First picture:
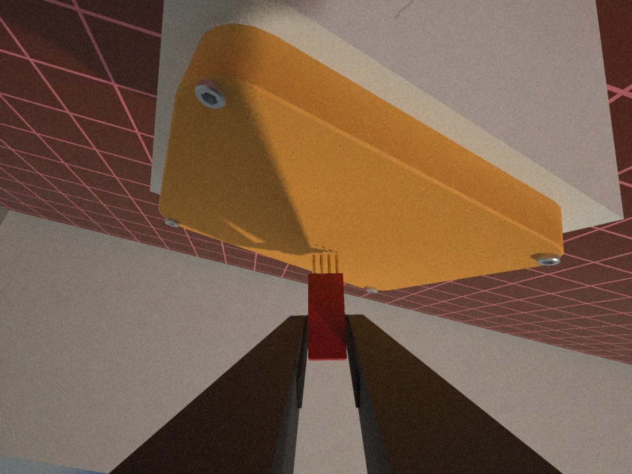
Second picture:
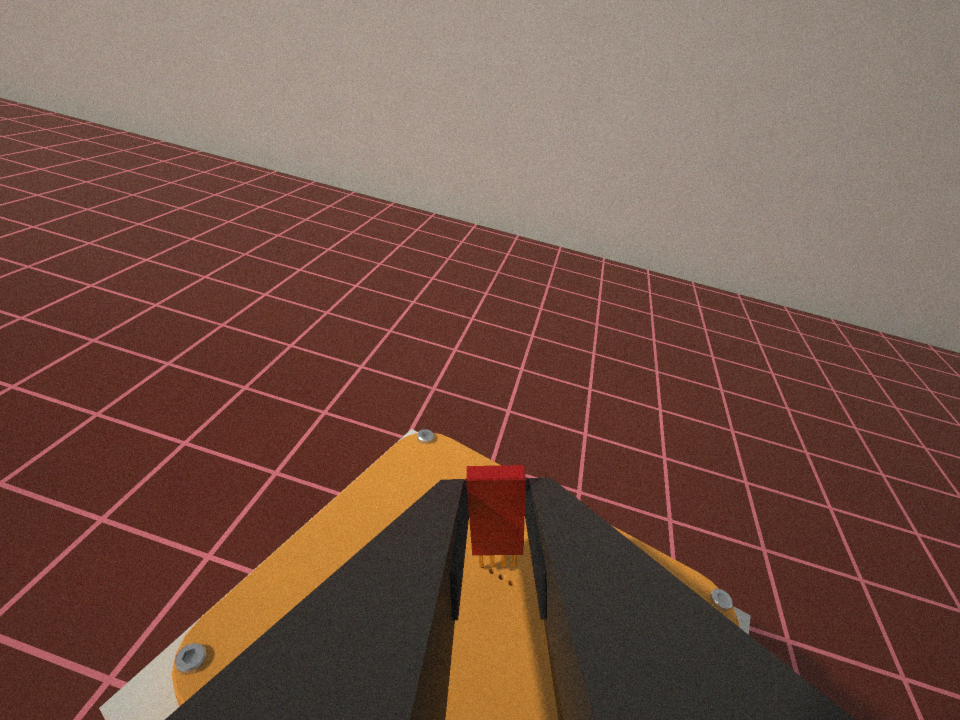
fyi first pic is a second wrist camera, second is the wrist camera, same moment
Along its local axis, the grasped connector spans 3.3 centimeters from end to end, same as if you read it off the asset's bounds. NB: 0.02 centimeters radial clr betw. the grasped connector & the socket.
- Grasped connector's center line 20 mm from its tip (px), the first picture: (326, 314)
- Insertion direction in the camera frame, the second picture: [-0.18, 0.81, 0.56]
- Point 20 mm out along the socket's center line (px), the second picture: (515, 518)
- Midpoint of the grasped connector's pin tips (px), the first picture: (325, 255)
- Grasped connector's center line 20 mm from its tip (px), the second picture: (496, 513)
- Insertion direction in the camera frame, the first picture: [0.20, -0.91, 0.35]
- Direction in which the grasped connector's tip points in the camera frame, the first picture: [-0.01, -0.90, 0.43]
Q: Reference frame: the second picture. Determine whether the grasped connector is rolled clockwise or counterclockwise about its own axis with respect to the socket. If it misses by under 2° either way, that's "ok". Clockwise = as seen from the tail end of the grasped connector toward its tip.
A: Counterclockwise
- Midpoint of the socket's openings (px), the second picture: (496, 573)
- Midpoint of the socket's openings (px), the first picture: (326, 248)
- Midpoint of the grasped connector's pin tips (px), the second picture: (498, 565)
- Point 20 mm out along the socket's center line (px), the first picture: (313, 307)
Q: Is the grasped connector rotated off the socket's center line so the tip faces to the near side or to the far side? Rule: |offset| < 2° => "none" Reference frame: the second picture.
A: Far side
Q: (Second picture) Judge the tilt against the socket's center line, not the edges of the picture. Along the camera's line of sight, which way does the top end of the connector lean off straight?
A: Toward the camera
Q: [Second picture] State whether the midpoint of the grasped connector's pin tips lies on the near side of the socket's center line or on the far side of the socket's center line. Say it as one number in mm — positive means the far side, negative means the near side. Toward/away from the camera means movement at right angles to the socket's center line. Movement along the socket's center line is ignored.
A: +0.8
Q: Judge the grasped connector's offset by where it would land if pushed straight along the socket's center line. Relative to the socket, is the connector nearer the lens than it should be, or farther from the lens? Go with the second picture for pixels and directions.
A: Farther
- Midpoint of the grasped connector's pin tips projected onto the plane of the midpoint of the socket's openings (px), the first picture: (326, 249)
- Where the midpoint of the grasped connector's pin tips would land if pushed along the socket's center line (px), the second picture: (496, 570)
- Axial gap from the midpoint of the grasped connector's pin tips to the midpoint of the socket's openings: 2.0 mm
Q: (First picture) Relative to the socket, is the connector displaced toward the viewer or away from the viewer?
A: Away from the viewer
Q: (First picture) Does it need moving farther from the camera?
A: No.
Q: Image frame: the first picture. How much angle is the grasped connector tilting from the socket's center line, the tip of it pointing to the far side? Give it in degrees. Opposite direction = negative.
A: +5
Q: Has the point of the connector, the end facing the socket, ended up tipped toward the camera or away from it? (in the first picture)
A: Away from it
